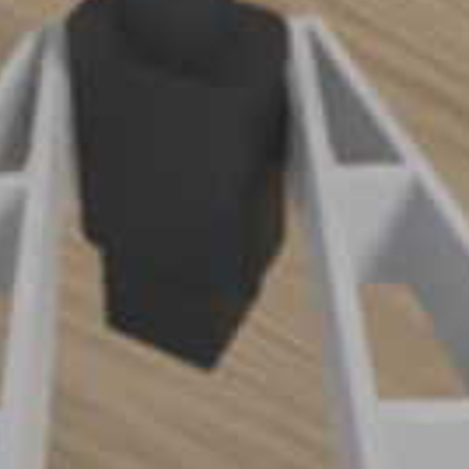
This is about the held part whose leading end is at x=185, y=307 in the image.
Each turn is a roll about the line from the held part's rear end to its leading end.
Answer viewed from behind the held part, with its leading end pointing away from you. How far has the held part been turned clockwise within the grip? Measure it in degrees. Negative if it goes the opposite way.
29

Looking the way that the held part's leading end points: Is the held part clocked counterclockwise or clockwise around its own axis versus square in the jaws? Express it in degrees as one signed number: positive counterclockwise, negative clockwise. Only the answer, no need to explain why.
-29

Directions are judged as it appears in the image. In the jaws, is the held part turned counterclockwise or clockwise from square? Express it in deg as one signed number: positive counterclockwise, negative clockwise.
-29

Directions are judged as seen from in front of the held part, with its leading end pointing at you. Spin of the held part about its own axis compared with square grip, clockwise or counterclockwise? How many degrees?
counterclockwise, 29°
